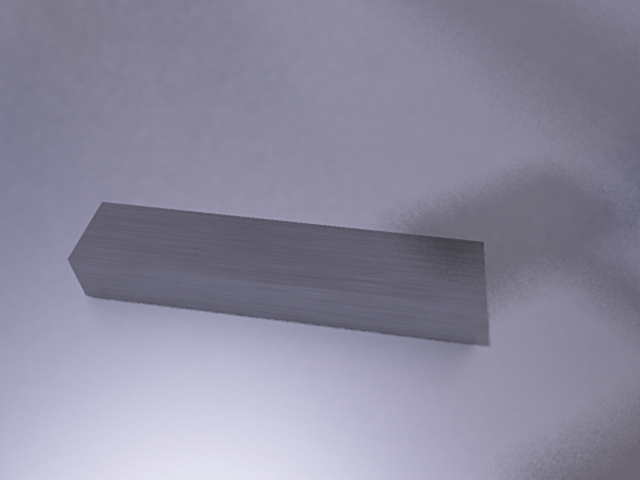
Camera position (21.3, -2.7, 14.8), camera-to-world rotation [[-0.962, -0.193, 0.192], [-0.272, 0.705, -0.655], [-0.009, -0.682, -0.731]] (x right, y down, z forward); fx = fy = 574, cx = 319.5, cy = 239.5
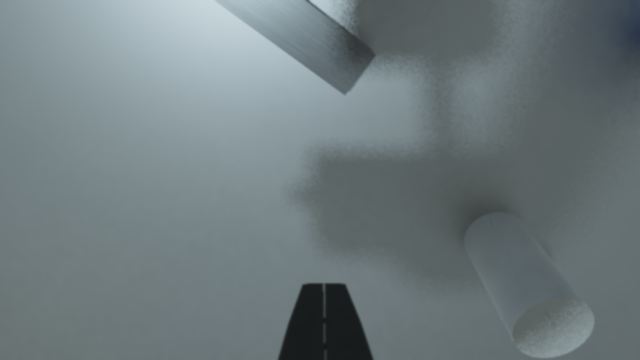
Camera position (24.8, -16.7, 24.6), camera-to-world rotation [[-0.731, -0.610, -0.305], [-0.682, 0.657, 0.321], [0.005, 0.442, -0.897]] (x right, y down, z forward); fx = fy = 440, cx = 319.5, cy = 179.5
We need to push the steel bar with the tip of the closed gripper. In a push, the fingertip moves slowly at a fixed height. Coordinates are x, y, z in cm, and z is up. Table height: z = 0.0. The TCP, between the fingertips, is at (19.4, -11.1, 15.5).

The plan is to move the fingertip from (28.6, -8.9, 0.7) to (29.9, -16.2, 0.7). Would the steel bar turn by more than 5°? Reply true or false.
true
